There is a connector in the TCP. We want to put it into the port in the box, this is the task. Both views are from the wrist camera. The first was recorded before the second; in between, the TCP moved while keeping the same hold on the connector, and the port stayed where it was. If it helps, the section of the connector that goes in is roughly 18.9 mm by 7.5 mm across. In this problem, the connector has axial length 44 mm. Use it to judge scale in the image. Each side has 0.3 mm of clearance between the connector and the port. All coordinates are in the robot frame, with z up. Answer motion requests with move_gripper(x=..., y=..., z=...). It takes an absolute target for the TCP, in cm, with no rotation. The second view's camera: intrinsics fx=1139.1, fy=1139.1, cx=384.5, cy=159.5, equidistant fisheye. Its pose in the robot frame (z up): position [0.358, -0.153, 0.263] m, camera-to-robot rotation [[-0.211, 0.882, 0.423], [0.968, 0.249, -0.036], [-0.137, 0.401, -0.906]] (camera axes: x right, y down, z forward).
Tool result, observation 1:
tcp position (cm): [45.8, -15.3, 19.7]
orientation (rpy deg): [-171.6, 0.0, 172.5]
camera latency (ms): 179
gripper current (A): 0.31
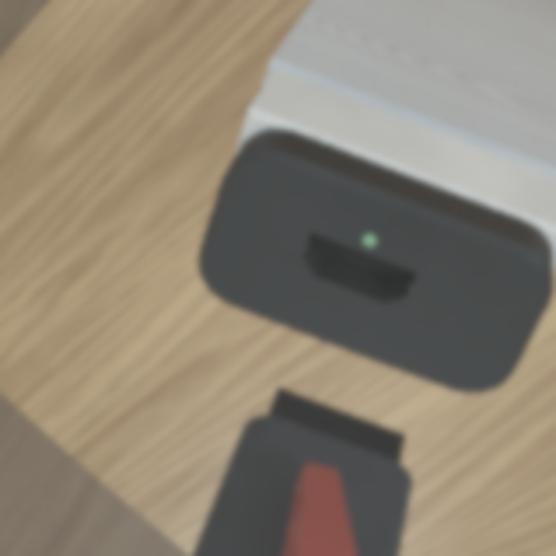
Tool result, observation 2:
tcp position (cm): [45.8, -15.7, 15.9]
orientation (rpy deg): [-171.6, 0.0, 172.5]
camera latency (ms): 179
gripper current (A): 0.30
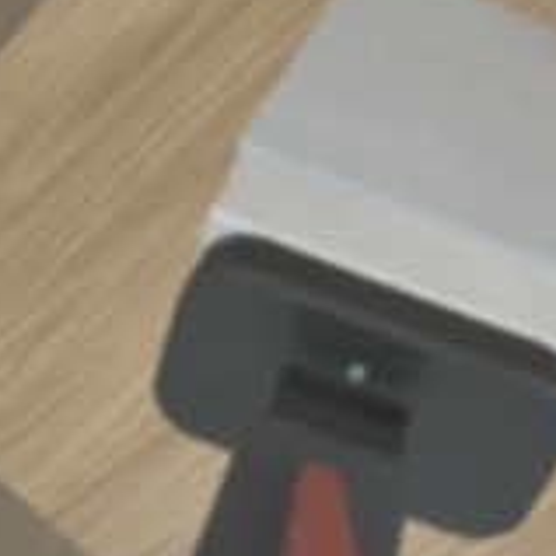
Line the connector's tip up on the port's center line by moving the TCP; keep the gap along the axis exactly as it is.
move_gripper(x=45.8, y=-15.7, z=15.9)
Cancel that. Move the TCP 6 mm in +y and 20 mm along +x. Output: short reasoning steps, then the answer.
Now at [45.8, -15.7, 15.9]
Move by [2.0, 0.6, 0.0]
x: 45.8 + 2.0 = 47.8
y: -15.7 + 0.6 = -15.1
z: 15.9 + 0.0 = 15.9
Final answer: move_gripper(x=47.8, y=-15.1, z=15.9)
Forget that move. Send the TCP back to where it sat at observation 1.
move_gripper(x=45.8, y=-15.3, z=19.7)
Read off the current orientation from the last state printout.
[-171.6, 0.0, 172.5]
